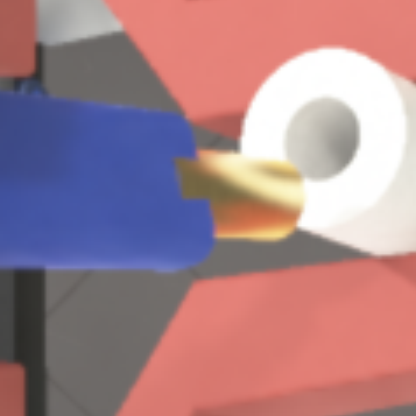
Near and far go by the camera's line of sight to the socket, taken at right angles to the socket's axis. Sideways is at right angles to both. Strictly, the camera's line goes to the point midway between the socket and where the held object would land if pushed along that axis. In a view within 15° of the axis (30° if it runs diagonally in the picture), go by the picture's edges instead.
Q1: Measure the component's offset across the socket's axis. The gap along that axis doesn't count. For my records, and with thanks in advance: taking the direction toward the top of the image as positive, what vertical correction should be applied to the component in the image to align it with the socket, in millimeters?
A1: +4.8 mm
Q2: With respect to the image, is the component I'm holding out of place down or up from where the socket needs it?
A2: down
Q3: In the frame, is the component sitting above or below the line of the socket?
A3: Below
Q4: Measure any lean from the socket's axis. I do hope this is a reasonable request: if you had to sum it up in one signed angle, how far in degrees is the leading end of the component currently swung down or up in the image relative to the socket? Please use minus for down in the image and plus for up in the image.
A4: +8°
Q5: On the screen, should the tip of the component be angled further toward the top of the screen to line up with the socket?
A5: No
